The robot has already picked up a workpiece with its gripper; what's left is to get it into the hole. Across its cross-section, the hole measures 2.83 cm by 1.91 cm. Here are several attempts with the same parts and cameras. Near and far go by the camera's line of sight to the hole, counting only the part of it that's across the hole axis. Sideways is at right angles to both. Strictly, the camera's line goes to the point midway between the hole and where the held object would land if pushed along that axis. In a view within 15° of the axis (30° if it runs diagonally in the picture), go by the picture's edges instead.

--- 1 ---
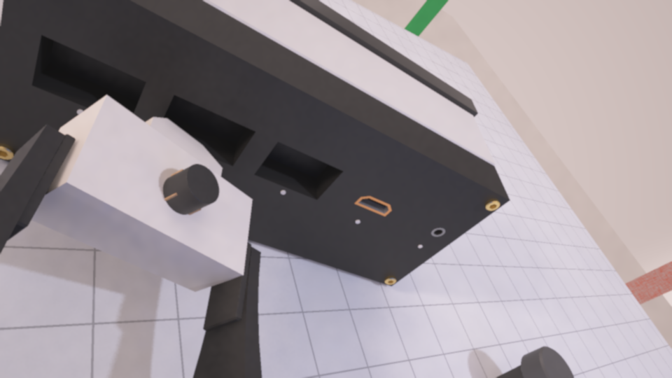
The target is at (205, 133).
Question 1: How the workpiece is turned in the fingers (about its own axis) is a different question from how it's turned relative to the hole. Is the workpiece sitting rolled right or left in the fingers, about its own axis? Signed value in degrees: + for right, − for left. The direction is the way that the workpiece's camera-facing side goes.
3
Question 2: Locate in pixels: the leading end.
(175, 138)

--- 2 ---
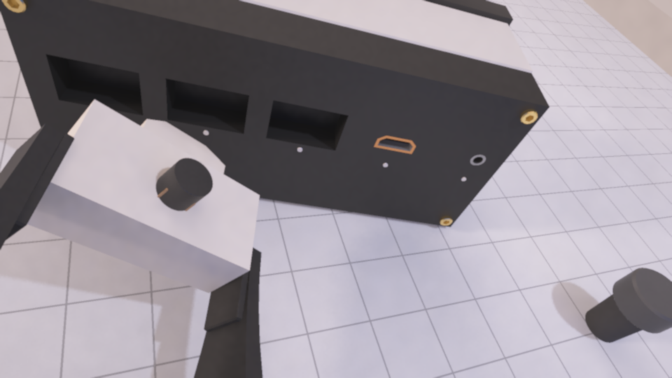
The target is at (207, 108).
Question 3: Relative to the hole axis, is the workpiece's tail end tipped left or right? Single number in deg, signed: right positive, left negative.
0
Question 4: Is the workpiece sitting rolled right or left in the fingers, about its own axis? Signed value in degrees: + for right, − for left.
-7
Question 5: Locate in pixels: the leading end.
(178, 141)

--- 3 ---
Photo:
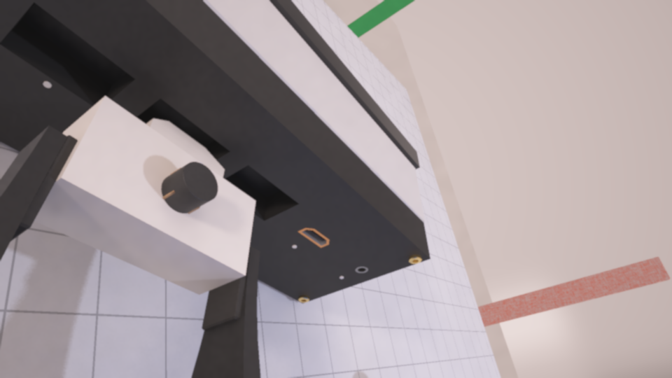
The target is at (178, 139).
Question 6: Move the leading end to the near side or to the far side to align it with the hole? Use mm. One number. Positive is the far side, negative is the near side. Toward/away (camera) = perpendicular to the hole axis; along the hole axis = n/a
0.0
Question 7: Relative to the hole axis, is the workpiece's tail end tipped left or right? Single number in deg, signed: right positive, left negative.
0
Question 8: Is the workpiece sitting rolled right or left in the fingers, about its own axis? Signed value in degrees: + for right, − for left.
0
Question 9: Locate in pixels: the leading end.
(178, 141)

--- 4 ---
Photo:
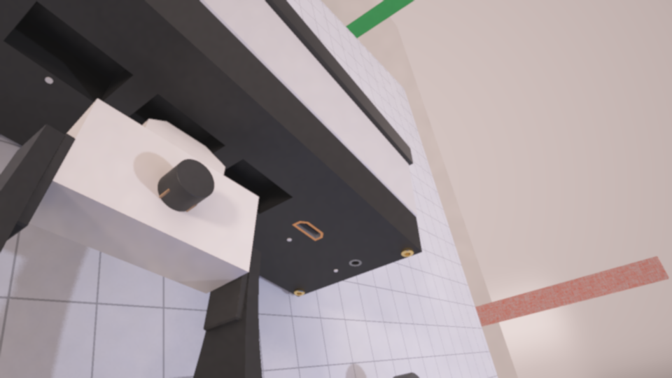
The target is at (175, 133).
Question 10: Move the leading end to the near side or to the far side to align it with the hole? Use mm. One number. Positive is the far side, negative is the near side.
3.3
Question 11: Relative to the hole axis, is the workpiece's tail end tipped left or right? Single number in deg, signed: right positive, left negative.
0
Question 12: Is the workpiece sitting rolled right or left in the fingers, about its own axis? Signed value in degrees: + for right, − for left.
-5
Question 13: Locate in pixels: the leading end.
(178, 141)

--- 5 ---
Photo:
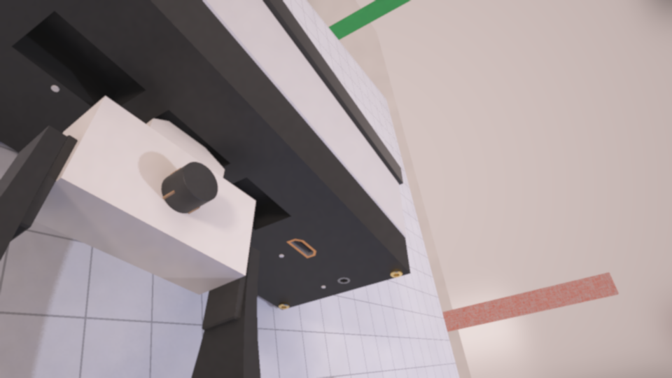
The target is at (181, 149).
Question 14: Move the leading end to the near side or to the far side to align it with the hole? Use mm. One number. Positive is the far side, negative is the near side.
3.4
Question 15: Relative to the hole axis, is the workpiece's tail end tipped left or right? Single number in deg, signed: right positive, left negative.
0
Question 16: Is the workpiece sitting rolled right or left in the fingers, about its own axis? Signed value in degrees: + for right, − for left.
0
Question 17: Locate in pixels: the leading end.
(178, 141)

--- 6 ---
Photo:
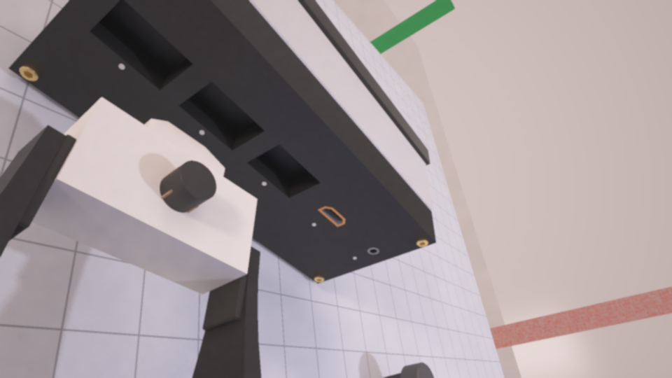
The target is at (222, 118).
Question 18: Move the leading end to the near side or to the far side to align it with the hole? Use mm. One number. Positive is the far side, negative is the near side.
6.9
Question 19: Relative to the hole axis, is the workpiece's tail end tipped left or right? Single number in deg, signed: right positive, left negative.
4
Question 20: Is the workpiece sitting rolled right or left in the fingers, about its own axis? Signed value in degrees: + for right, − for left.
-2
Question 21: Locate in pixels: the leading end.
(178, 141)

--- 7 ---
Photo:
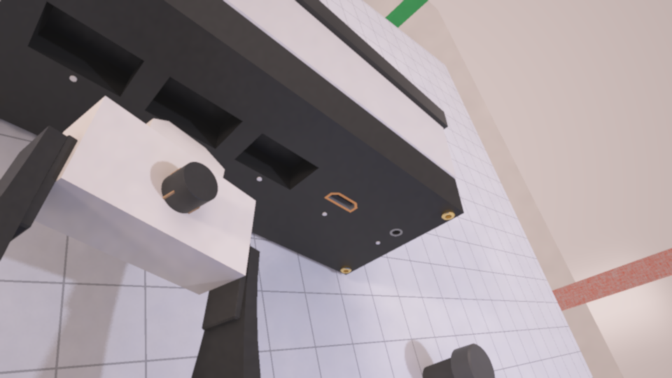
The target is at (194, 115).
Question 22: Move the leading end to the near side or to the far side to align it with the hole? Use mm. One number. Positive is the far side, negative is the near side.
0.5
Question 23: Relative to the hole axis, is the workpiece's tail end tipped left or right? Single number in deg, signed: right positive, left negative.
0
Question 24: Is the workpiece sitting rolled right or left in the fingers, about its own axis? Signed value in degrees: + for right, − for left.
0
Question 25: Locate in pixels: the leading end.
(178, 141)

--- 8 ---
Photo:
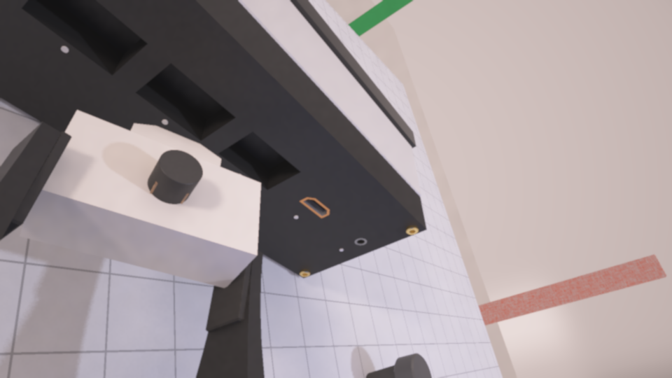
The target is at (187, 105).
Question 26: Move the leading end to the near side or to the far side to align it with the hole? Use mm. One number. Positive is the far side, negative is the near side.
-4.2
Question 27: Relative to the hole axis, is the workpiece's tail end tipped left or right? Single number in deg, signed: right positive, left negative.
2
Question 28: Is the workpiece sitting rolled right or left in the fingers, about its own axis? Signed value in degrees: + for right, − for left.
-18
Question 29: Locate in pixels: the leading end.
(173, 144)
